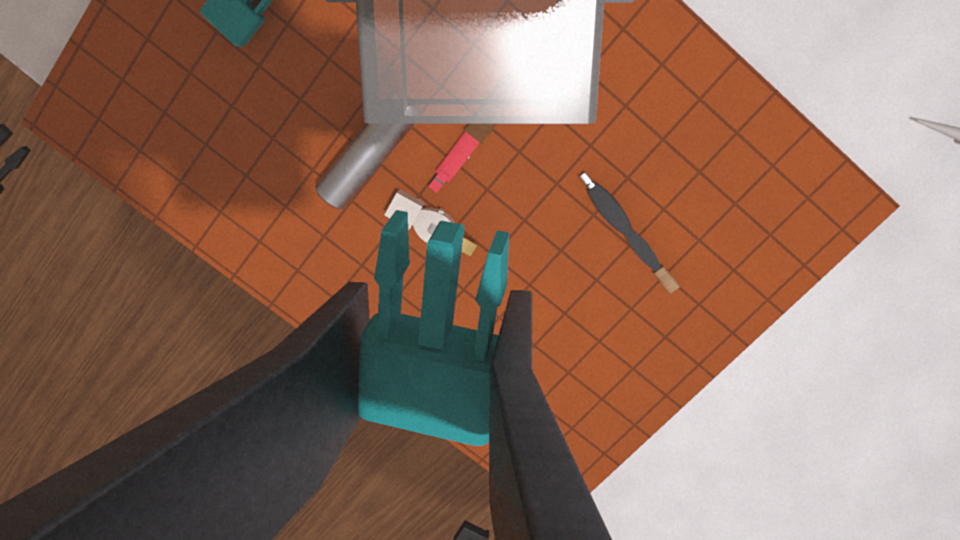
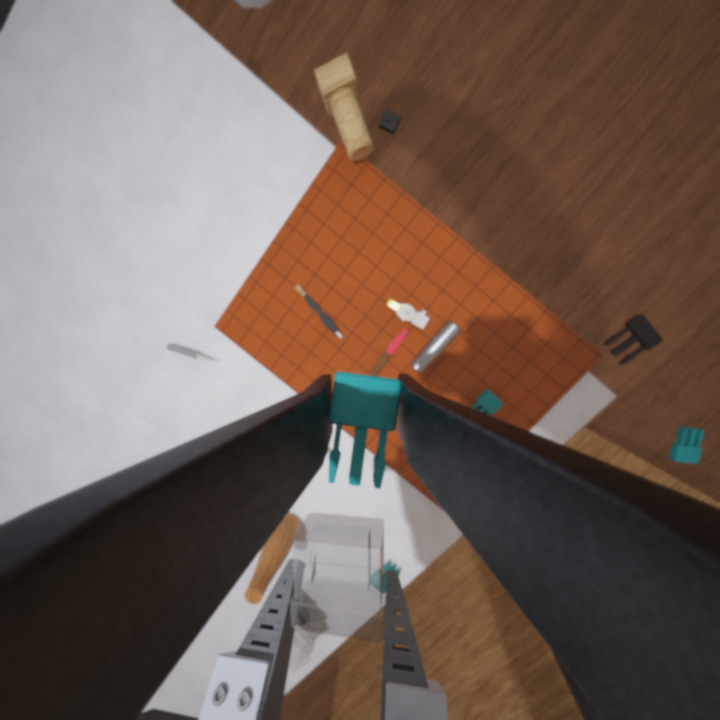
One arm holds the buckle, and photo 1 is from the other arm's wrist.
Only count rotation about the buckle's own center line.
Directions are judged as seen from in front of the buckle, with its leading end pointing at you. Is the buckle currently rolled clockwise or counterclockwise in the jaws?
clockwise
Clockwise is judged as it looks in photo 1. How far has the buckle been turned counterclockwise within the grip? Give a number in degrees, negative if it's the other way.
-4
